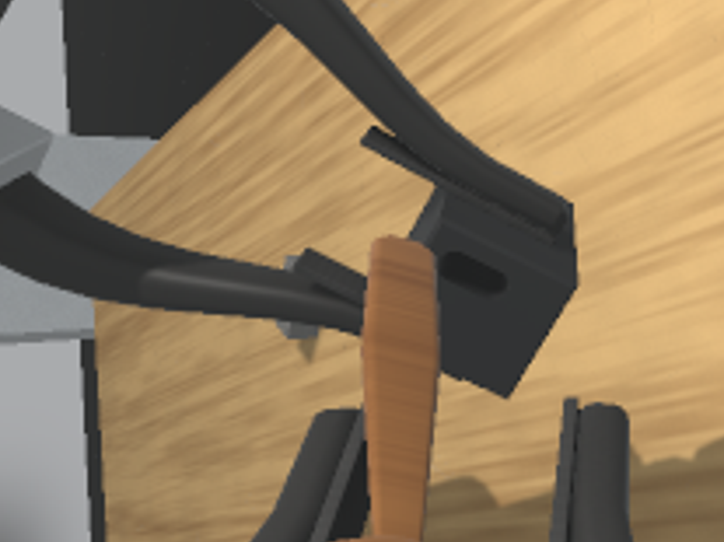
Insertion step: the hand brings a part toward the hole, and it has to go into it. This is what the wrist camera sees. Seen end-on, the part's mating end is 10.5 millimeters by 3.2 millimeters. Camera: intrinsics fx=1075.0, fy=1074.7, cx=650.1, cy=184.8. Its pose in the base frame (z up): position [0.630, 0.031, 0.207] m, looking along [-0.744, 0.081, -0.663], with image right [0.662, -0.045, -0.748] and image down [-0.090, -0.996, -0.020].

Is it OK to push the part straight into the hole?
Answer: No. Tilt the part's back end 6° left, pivoting on its leading end. Twist it 9° clockwise, as seen from its back end. Move the part 12.5 mm right and 6.9 mm away from the camera. Then push it straight in.
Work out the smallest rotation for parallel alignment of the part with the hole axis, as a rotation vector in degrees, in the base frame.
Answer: [-3, -6, -1]
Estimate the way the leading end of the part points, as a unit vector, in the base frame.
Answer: [-0.79, 0.41, -0.45]
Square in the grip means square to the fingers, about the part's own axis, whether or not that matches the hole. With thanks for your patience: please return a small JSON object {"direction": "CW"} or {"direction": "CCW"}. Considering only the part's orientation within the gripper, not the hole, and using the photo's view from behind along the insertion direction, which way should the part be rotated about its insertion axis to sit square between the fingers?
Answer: {"direction": "CCW"}
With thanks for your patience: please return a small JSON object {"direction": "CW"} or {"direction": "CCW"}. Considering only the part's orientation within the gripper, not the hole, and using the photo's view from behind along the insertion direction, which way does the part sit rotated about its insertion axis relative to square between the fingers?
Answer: {"direction": "CW"}
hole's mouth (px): (473, 276)
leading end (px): (403, 243)
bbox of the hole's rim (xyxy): [438, 251, 508, 300]
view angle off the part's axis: 22°
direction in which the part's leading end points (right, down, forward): [-0.20, -0.33, 0.92]
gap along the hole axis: 9.1 mm
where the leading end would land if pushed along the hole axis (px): (410, 224)
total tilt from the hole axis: 7°
